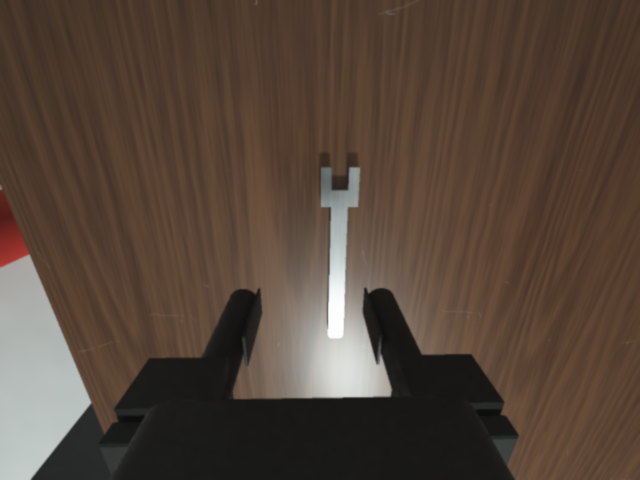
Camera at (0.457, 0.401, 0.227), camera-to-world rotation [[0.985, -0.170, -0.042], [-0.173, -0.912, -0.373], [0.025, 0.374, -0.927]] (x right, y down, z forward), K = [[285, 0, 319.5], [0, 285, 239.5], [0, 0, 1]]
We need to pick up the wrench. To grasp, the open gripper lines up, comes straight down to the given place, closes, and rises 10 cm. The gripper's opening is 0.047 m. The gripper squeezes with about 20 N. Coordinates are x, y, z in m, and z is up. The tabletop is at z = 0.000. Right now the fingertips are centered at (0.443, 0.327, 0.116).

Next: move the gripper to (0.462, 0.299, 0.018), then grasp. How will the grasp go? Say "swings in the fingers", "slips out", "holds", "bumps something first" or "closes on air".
closes on air

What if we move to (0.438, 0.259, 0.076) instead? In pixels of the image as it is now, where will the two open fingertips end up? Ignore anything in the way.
(287, 352) and (356, 351)

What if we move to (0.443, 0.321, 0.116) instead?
(264, 312) and (364, 311)
